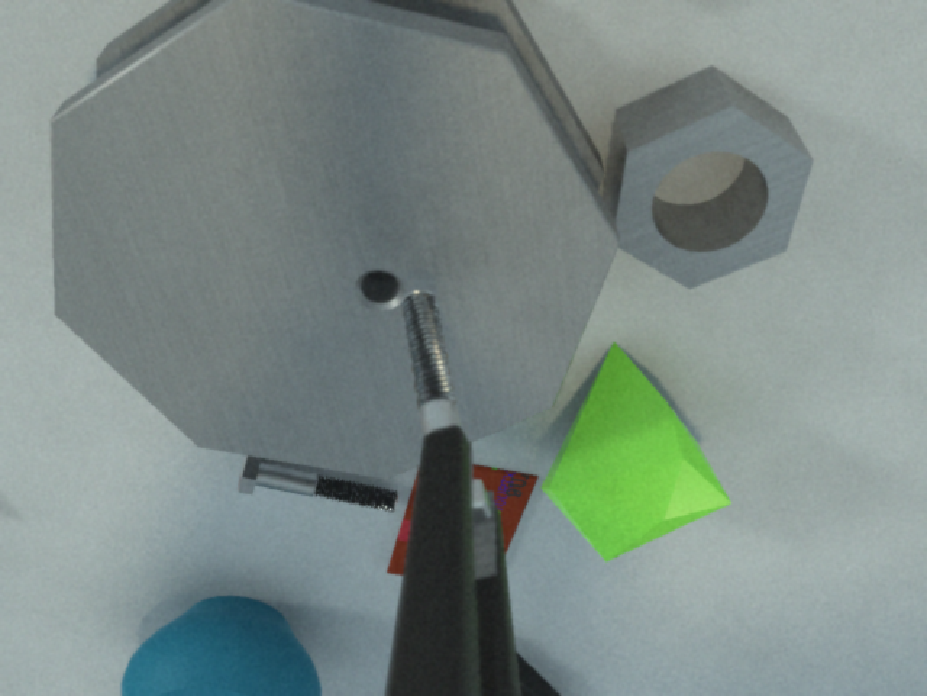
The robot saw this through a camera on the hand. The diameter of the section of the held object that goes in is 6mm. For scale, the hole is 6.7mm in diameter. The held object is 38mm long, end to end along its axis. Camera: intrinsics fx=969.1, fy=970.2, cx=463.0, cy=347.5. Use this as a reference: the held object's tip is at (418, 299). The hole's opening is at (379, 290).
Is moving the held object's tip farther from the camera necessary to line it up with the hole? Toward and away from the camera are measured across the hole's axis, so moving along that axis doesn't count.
Yes
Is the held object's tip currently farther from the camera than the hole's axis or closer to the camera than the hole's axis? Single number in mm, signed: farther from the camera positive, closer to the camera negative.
-4.9
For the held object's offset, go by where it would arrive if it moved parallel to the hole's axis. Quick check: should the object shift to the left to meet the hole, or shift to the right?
It should shift to the left.
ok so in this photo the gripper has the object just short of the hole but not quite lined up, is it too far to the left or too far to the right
too far to the right
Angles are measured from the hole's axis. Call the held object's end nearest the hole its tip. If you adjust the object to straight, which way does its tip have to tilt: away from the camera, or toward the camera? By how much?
Away from the camera, 19 degrees
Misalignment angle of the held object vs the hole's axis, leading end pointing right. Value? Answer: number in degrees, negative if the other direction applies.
-12
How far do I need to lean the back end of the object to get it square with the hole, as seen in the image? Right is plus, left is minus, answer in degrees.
-12°
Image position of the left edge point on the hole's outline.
(360, 288)
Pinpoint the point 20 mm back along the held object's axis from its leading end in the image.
(437, 408)
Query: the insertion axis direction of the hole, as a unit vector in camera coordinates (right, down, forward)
[0.00, -0.62, 0.78]
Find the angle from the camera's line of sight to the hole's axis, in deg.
36°
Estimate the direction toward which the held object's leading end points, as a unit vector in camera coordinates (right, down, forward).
[-0.17, -0.84, 0.51]
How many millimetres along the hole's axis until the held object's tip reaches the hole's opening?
8.4 mm
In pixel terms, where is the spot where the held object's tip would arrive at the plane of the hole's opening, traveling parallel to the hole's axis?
(420, 270)
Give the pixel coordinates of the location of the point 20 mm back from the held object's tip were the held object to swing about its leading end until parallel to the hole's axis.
(412, 380)
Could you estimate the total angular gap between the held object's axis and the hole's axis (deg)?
22°
